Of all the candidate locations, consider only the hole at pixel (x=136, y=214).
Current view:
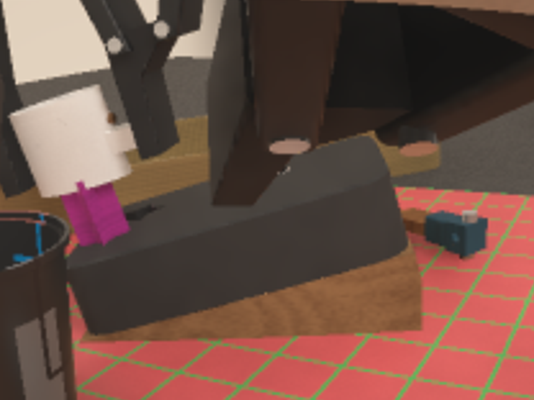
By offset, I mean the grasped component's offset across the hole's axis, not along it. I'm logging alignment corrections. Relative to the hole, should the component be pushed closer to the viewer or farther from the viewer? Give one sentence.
It should be pushed farther from the viewer.
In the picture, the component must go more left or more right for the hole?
More right
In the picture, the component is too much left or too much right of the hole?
Too much left
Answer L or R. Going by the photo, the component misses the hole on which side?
L
